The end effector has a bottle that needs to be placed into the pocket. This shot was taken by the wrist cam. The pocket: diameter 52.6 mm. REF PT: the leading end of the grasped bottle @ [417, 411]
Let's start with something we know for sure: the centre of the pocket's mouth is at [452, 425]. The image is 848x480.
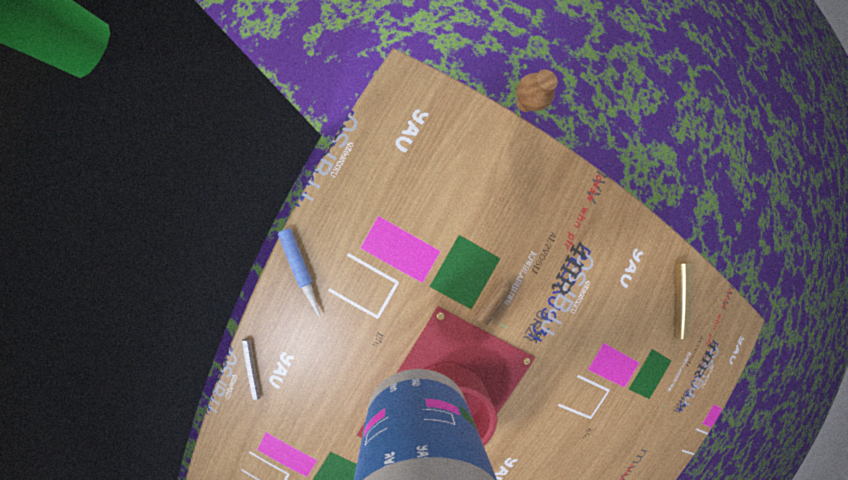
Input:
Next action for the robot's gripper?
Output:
Shift the bottle 19.4 mm to the right and 42.1 mm away from the viewer. Then slide it straight in.
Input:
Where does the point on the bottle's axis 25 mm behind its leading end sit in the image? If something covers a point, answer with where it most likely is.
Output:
[419, 436]
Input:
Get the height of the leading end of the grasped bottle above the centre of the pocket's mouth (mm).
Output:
44.4
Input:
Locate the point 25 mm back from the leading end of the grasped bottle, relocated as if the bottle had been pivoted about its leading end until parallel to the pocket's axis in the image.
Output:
[418, 437]
